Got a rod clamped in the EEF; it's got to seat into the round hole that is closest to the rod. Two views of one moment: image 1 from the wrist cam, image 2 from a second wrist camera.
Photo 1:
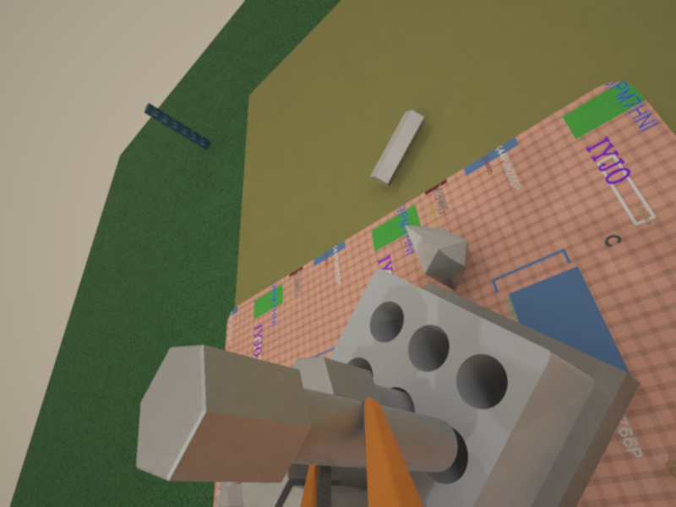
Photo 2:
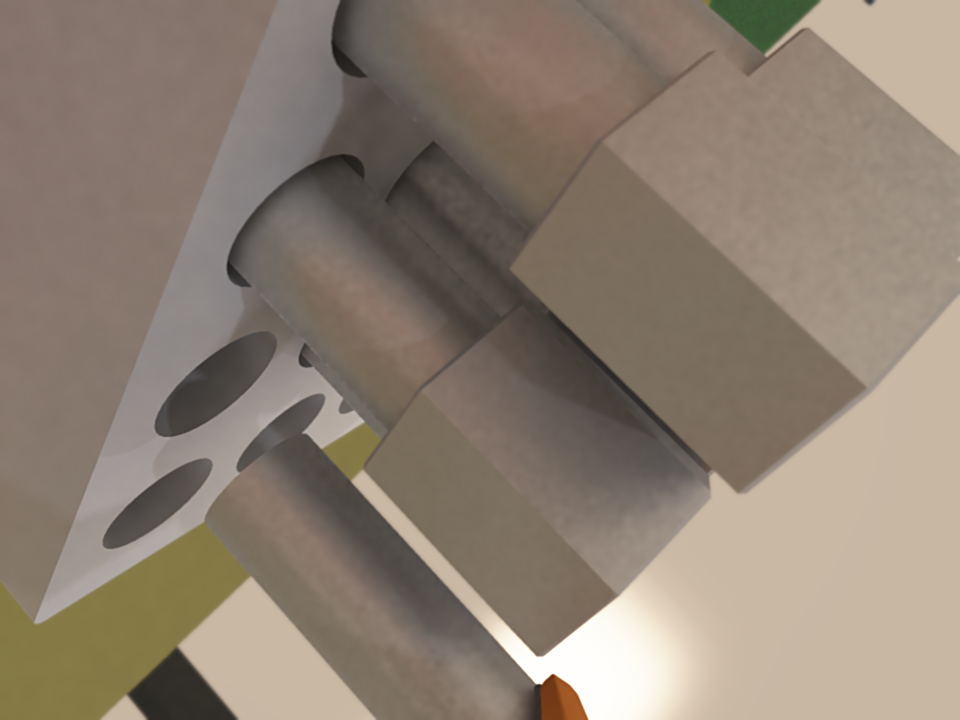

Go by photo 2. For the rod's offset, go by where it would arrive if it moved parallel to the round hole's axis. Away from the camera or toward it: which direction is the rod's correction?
Toward the camera.
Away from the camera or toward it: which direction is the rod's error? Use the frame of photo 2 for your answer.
Away from the camera.
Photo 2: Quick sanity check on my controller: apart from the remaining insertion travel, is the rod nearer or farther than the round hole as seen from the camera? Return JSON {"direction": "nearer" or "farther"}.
{"direction": "farther"}
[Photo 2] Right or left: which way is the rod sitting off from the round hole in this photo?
left
